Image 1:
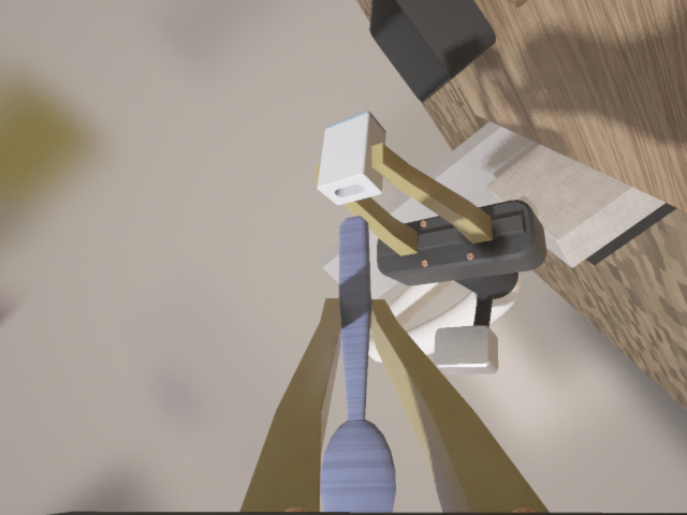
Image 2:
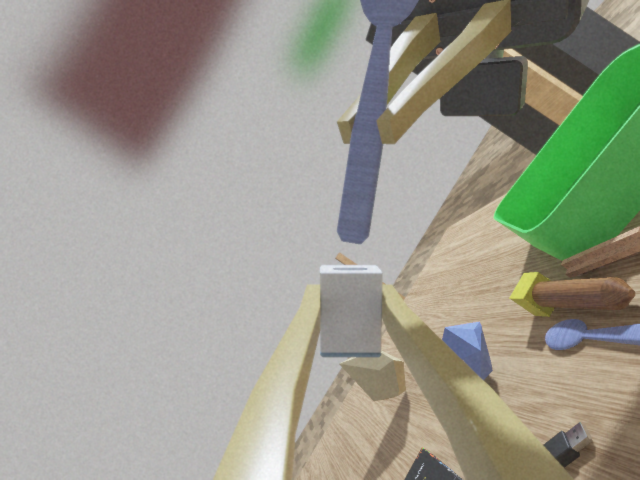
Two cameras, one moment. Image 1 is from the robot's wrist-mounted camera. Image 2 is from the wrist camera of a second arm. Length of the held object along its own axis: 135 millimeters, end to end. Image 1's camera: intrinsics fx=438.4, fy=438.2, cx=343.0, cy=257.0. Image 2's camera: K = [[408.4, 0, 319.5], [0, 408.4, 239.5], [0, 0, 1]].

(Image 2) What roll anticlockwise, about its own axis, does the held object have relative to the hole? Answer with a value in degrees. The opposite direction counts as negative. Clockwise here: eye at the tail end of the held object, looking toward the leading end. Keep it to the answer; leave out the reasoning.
-16
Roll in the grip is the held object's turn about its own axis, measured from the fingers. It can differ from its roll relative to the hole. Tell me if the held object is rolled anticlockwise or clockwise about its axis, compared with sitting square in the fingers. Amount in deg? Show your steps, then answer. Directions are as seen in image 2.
Across its leading end, its midline runs from (341, 241) to (360, 244)
Square in the fingers, that would run from (343, 241) to (359, 244)
So it's rolled about 21° anticlockwise
So: 21° anticlockwise
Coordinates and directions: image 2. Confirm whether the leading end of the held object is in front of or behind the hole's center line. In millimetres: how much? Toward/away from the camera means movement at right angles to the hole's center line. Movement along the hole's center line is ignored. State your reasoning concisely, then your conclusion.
Image 2: leading end at (351, 242), hole at (350, 268)
Image 1: leading end at (353, 218), hole at (349, 191)
Let g be the gap along the axis, d the offset away from image 2's camera, and s the offset to the right in image 2
s ≈ 0.4 mm
In image 2 it looks 11.4 mm out along the axis: 0.99 g + 0.17 d = 11.4
In image 1 it looks 13.2 mm out along the axis: 0.85 g - 0.45 d - 0.28 s = 13.2
Solving: g = 12.5 mm, d = -5.9 mm
So: 5.9 mm in front
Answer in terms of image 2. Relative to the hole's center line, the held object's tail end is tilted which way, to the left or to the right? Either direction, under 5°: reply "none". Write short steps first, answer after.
Leading end at (351, 242)
50 mm back along its center line: (368, 129)
If it were straight, that would be at (352, 126)
The difference has a component of 16.9 px to the right
At about 2.33 px/mm, that's 16.9 / 2.33 = 7.3 mm
Its tail end leans asin(7.3 / 50) = 8° that way, so its leading end points to the left
So: Right
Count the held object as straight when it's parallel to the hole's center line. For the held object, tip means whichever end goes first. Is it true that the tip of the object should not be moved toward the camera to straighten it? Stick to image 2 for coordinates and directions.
Yes
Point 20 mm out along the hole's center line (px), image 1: (345, 227)
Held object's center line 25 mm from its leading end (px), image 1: (354, 262)
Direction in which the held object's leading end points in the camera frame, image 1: [0.00, -0.86, 0.52]
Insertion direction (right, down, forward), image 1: [0.09, -0.91, 0.40]
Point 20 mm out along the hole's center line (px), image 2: (350, 225)
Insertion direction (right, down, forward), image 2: [0.00, 0.99, 0.10]
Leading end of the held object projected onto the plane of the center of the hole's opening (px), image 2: (351, 271)
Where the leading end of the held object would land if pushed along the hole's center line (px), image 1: (355, 196)
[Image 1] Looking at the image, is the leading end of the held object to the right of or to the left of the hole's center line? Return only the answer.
Right
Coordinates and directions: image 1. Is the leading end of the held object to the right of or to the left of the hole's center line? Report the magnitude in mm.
3.5 mm right
